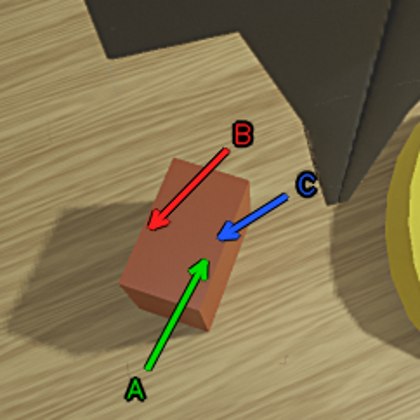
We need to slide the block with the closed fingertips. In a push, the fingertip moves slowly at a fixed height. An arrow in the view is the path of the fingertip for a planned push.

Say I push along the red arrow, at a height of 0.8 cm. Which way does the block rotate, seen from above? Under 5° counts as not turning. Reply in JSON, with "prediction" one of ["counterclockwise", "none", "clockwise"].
{"prediction": "counterclockwise"}
